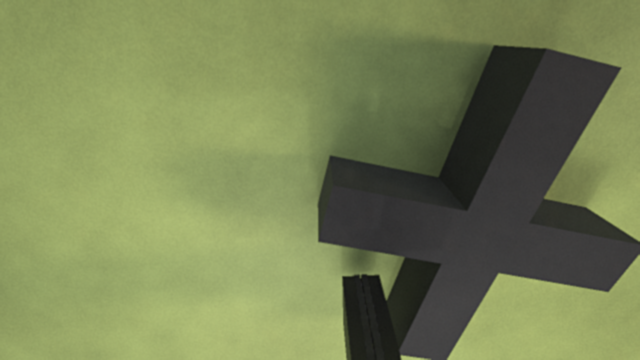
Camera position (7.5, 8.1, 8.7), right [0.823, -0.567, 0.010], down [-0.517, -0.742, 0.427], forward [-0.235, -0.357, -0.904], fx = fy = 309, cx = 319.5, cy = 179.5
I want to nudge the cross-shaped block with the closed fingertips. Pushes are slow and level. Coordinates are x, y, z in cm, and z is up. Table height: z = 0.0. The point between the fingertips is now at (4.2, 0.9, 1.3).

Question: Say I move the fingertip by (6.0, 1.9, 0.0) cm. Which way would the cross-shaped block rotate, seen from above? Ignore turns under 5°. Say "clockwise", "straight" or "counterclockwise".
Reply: clockwise
